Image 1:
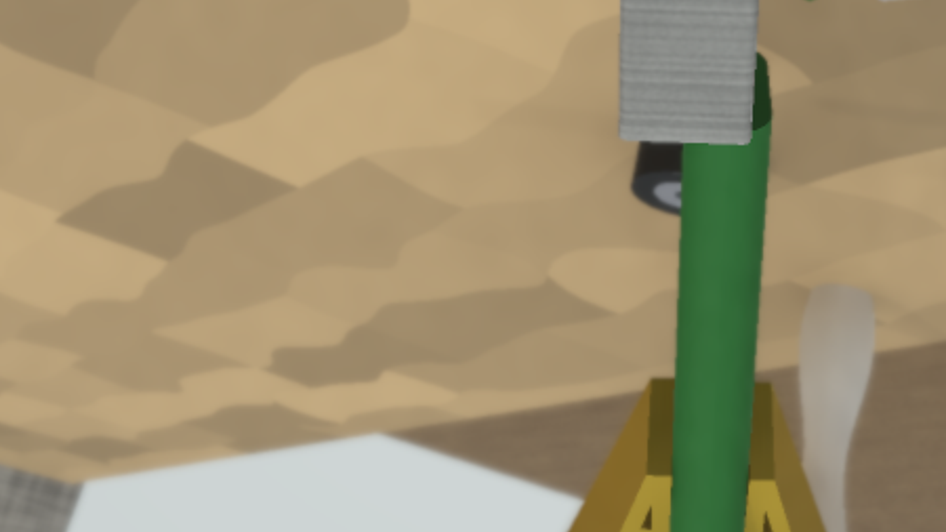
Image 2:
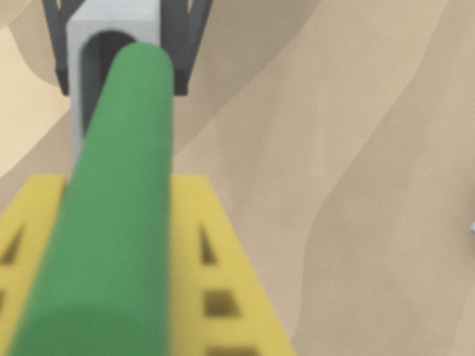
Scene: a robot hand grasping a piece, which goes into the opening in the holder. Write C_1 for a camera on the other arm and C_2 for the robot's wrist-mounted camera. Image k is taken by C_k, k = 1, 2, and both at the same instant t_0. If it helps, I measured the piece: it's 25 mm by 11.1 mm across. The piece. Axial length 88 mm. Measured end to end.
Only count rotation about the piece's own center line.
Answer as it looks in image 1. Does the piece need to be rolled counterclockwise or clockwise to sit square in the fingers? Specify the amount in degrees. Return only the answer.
0.0°

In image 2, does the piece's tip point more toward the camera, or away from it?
Away

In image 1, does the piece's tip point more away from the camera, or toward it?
Toward

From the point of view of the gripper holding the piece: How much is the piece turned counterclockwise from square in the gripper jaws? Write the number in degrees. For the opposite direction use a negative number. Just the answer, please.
0.0
